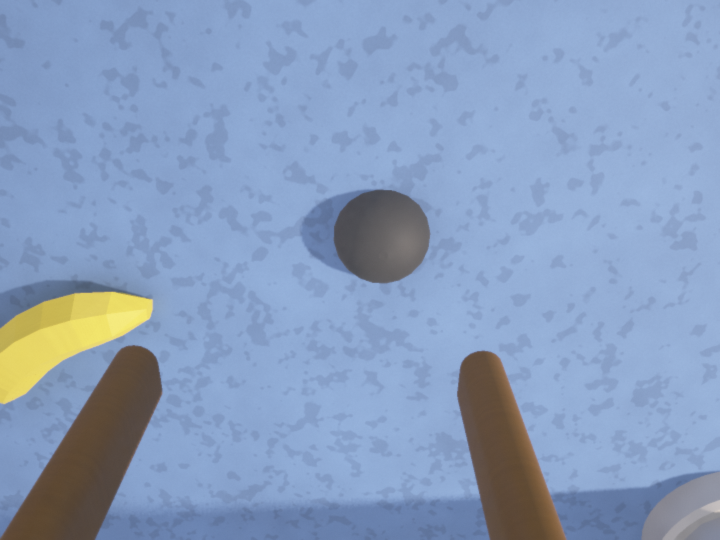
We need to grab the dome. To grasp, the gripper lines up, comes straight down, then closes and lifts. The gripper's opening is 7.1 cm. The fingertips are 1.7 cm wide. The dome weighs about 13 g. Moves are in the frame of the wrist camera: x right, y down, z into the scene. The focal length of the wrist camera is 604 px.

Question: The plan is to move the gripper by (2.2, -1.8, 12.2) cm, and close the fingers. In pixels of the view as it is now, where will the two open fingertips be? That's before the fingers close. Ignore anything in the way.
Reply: (301, 284) and (462, 287)

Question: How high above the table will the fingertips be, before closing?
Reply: 1.4 cm

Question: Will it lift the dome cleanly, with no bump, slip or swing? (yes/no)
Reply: no

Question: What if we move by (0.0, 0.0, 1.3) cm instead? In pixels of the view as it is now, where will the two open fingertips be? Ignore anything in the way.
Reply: (178, 365) and (449, 369)

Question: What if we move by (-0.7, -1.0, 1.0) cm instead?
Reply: (145, 327) and (422, 332)

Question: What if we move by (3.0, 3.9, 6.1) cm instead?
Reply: (308, 457) and (516, 460)
